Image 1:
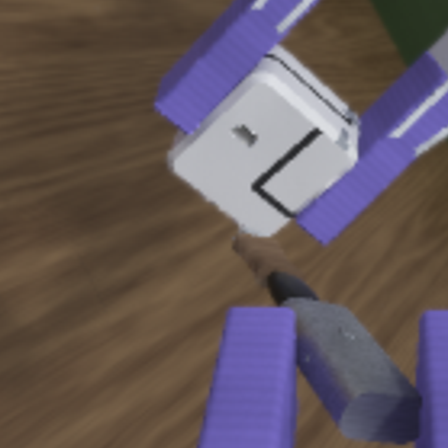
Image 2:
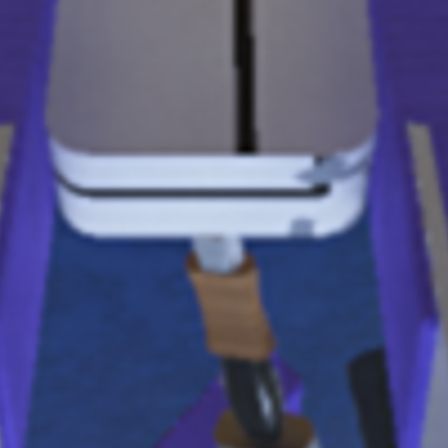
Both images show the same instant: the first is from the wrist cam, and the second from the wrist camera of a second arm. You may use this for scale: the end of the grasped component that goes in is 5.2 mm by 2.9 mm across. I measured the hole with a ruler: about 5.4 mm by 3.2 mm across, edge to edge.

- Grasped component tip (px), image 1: (248, 235)
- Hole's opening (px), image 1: (244, 135)
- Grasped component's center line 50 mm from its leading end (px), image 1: (364, 388)
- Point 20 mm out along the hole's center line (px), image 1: (230, 187)
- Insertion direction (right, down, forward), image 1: [0.00, -0.53, 0.85]
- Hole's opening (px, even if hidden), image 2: (147, 111)
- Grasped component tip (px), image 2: (211, 229)
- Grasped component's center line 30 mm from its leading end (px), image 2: (261, 422)
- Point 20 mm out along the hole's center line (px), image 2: (154, 206)
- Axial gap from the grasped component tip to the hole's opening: 28 mm
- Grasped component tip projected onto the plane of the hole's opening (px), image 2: (210, 102)
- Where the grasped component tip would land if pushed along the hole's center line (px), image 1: (264, 158)

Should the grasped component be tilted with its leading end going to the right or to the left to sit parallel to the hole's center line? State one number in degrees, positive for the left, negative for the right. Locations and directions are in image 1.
-22

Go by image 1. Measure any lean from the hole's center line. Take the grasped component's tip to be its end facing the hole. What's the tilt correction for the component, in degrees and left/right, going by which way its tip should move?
22° right

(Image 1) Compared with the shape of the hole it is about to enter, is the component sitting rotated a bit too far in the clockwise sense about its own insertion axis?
No

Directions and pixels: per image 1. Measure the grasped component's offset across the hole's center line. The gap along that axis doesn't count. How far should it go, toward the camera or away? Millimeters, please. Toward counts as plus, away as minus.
+4 mm

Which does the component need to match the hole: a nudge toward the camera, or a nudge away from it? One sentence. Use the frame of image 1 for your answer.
It needs a nudge toward the camera.

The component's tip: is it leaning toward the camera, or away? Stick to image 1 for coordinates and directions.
away
